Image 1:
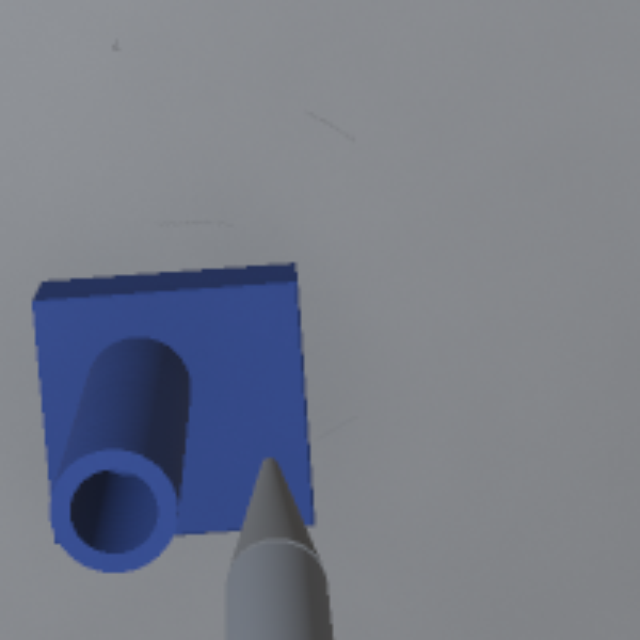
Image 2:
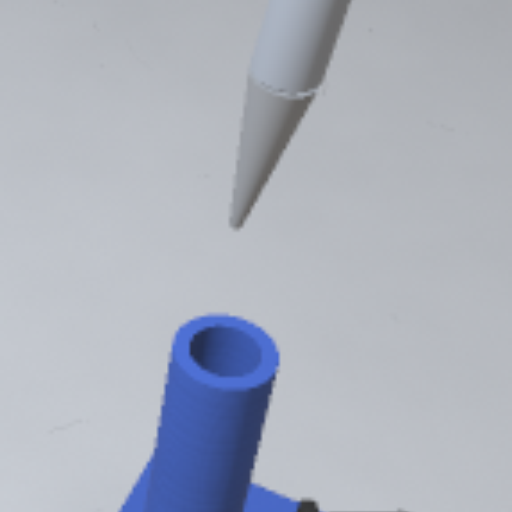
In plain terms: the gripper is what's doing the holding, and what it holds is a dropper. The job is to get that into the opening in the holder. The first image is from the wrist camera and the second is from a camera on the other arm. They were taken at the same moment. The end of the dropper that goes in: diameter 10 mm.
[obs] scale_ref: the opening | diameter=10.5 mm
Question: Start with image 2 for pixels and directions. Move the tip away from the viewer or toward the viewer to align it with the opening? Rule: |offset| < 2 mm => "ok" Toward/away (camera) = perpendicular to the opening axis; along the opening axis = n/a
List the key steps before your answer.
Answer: Image 2: tip at (235, 224), opening at (225, 351)
Image 1: tip at (270, 466), opening at (113, 511)
Let g be the gap along the axis, d the offset away from image 2's camera, and s the offset to the right in image 2
s ≈ -2.1 mm
In image 2 it looks 19.6 mm out along the axis: 0.7 g + 0.71 d = 19.6
In image 1 it looks 16.5 mm across the axis (right is positive): 0.88 d + 0.48 s = 16.5
Solving: g = 7.8 mm, d = 19.9 mm
=> toward

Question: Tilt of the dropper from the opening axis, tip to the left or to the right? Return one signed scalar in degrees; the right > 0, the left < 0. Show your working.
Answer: Tip at (235, 224)
30 mm back along its center line: (284, 75)
If it were straight, that would be at (266, 69)
The difference has a component of 19.7 px to the right
At about 7.39 px/mm, that's 19.7 / 7.39 = 2.7 mm
Its tail end leans asin(2.7 / 30) = 5° that way, so its tip points to the left
=> -5
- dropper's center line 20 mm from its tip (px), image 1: (274, 541)
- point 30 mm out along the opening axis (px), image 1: (94, 607)
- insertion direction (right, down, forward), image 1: [-0.01, -0.17, 0.99]
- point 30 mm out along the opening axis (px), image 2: (256, 200)
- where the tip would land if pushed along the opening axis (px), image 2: (228, 259)
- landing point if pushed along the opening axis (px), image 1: (269, 446)

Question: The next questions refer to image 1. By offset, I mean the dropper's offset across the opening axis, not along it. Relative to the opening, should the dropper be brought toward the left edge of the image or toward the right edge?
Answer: It should be brought toward the left edge.

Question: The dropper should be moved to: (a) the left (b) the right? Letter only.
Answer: a
